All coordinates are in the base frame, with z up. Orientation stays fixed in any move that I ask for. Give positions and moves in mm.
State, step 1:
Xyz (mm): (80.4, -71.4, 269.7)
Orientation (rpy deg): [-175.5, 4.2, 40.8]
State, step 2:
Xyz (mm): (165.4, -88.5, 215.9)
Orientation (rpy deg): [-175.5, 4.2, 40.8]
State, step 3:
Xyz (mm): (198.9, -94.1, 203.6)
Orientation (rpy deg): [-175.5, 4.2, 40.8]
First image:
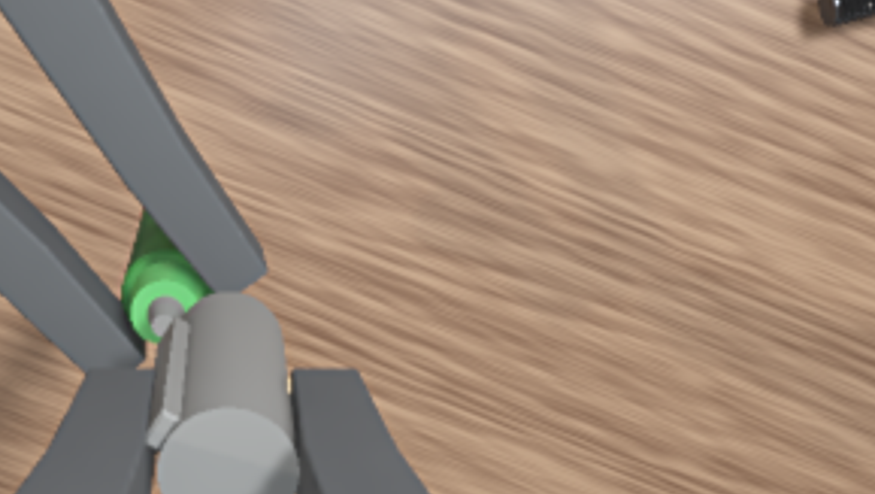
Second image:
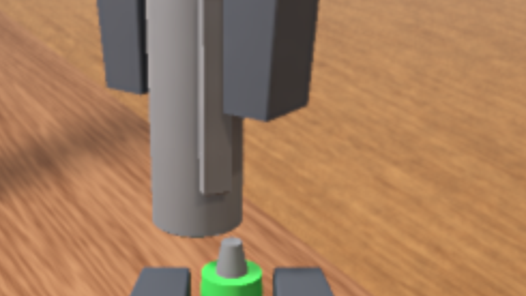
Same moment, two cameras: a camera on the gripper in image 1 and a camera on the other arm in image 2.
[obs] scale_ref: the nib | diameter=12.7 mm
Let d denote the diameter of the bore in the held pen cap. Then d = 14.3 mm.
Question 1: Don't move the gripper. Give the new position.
(198.9, -94.1, 203.6)
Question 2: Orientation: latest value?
[-175.5, 4.2, 40.8]
